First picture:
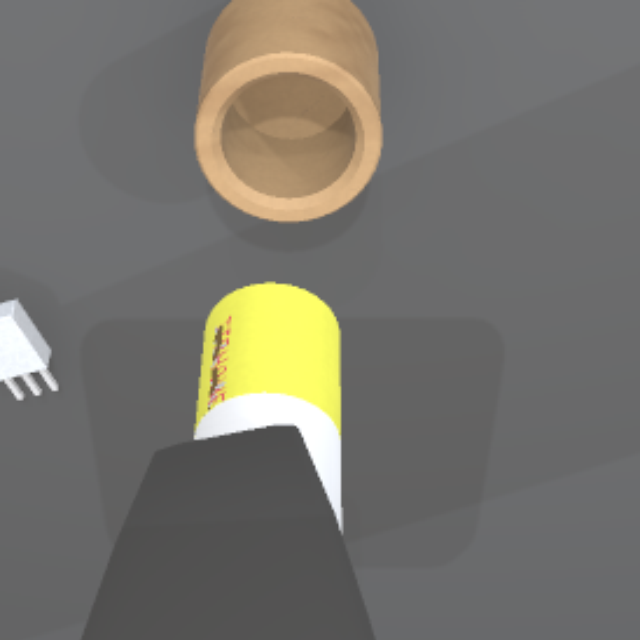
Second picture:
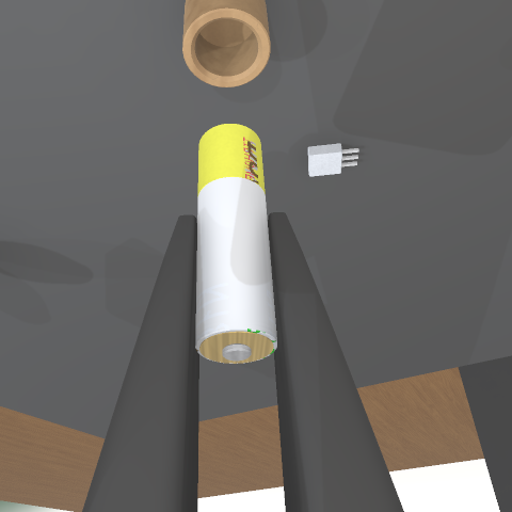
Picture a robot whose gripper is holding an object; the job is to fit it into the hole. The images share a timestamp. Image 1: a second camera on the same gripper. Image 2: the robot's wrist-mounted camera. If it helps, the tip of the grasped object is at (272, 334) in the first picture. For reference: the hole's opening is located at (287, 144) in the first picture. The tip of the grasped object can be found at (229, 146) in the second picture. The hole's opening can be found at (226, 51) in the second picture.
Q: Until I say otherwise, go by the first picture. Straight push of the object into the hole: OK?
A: Yes. It's lined up and straight, so guide it straight in.
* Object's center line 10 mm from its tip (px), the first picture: (269, 401)
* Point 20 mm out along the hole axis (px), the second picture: (228, 100)
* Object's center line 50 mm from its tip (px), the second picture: (236, 348)
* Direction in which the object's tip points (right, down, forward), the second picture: [-0.03, -0.82, 0.57]
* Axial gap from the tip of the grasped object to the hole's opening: 35.2 mm
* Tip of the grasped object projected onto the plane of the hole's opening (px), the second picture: (227, 54)
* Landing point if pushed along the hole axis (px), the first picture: (281, 146)

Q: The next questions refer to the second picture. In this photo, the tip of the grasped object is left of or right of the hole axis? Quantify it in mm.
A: Right, 0.1 mm
